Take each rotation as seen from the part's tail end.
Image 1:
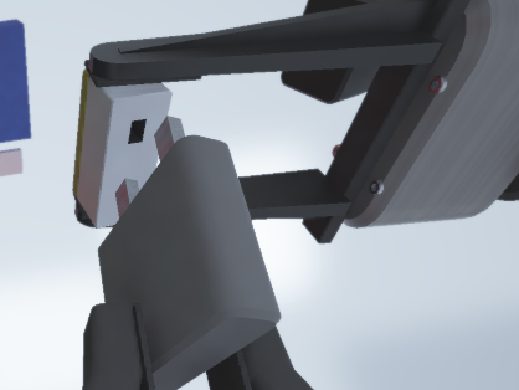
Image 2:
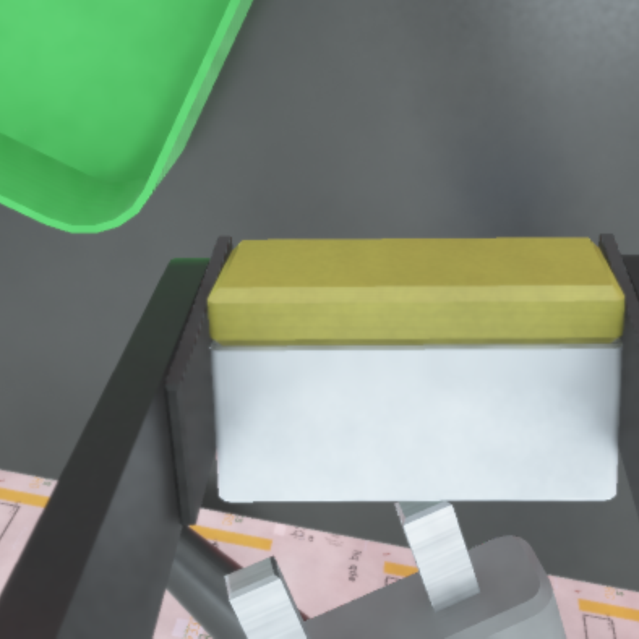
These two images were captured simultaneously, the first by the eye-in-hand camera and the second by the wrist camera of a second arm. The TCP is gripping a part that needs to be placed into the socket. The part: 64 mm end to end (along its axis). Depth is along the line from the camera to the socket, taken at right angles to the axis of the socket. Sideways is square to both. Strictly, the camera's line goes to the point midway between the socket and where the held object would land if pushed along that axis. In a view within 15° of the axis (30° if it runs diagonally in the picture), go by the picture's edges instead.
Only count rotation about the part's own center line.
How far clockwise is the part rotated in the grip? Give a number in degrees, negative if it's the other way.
+16
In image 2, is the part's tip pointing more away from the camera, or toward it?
toward
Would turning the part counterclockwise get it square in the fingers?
yes
